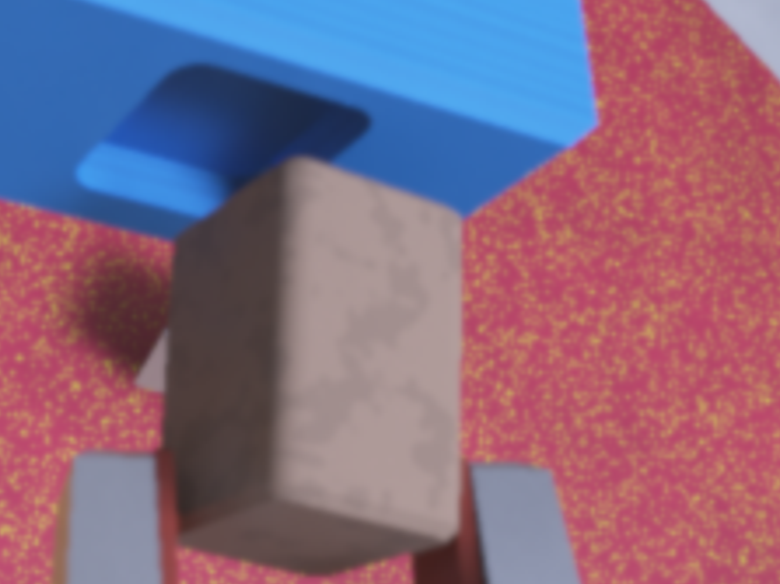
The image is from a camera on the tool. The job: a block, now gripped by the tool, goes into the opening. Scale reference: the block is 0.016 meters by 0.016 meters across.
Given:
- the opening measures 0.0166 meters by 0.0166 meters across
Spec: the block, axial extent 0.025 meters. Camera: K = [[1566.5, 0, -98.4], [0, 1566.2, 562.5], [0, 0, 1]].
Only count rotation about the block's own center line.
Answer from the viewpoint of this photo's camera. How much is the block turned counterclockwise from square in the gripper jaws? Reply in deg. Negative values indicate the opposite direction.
-22
